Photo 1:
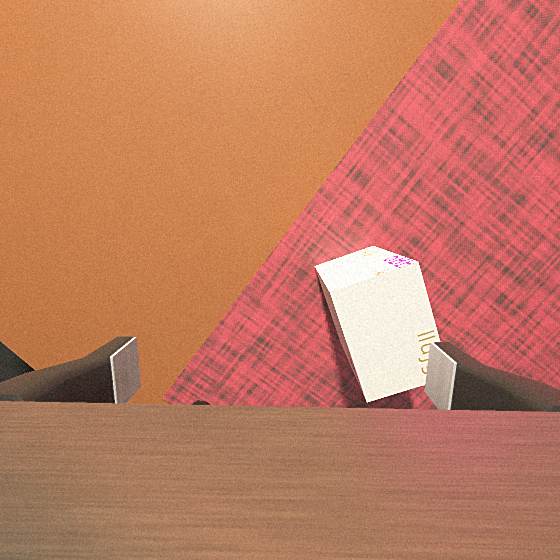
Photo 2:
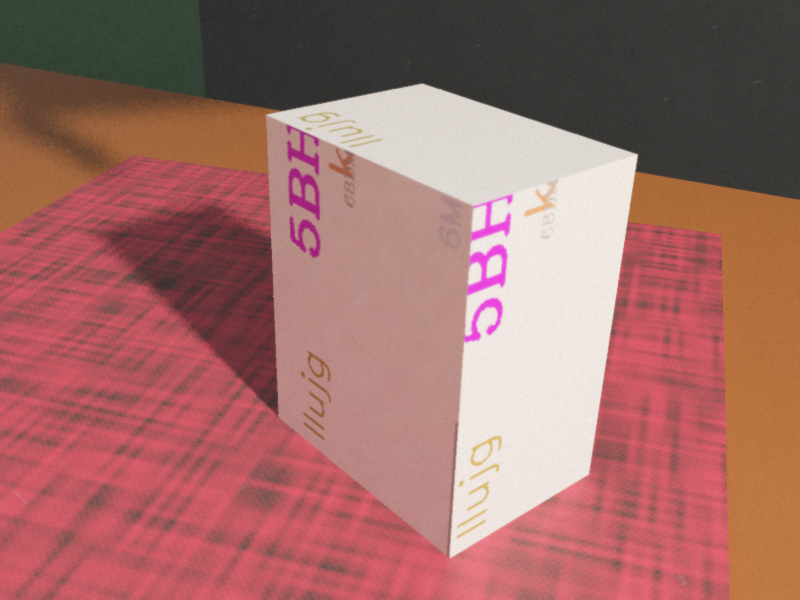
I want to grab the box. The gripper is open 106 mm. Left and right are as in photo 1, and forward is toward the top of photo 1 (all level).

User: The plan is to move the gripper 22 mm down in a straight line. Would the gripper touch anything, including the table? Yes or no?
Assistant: No
